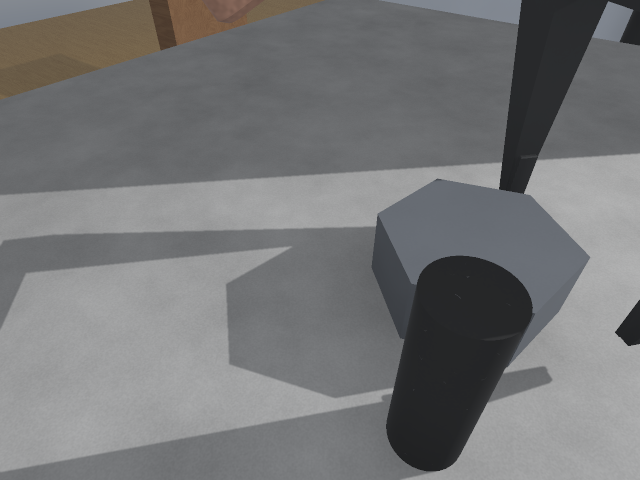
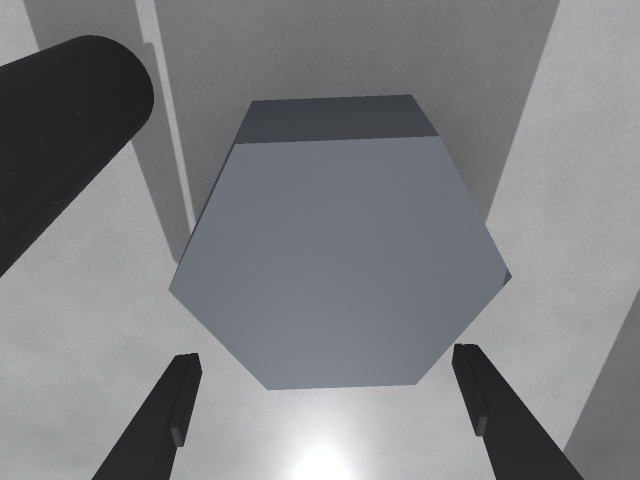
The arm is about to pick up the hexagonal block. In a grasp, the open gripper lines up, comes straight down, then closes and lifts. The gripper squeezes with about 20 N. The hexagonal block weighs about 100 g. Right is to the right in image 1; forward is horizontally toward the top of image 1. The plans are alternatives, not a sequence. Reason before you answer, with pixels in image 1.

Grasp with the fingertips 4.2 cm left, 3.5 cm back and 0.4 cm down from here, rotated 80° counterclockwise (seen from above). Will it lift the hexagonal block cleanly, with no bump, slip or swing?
Open fingertips: (372, 337) and (581, 335)
Their height above the table: 1.0 cm
Way in: clear.
The fingers overlap it by 2.0 cm from their tips.
They only catch its edge, so the first finger pushes it aside.
Answer: No.

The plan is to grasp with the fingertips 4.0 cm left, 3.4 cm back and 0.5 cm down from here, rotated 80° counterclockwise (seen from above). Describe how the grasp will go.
Open fingertips: (378, 336) and (586, 334)
Their height above the table: 1.0 cm
Way in: clear.
The fingers overlap it by 2.0 cm from their tips.
They meet a corner or a slope.
That's too steep for friction to hold.
Answer: It slips out as the fingers close.
